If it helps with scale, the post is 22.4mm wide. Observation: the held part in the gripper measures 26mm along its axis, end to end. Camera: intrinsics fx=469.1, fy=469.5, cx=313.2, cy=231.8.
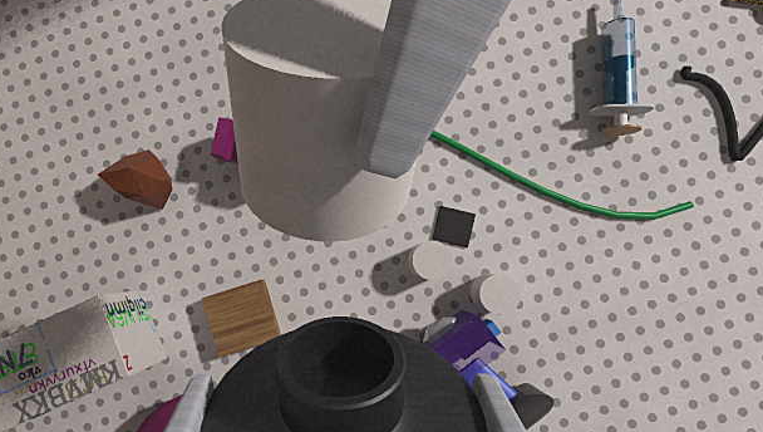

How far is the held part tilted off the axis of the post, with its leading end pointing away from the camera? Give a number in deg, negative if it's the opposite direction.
19
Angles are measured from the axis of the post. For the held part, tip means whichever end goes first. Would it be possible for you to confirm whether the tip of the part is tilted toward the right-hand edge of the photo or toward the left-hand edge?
It is tilted toward the left-hand edge.
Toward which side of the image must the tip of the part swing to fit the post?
Right
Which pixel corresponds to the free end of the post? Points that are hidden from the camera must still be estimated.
[339, 355]
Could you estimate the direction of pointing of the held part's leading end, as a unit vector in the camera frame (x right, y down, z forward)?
[-0.02, 0.68, 0.73]
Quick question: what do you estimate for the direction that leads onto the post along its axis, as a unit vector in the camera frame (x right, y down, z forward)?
[0.05, 0.88, 0.46]
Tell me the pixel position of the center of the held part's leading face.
[325, 180]
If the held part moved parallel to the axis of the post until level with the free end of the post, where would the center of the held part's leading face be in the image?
[330, 313]
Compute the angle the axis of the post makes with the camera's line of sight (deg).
48
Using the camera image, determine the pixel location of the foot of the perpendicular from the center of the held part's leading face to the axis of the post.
[335, 210]
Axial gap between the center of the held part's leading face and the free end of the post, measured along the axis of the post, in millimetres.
27.3 mm
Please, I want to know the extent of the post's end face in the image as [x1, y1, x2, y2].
[277, 316, 403, 405]
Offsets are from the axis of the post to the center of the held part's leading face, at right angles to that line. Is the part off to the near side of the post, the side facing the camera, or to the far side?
far
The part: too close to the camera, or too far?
Too far
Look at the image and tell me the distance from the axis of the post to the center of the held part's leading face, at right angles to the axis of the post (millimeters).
11.8
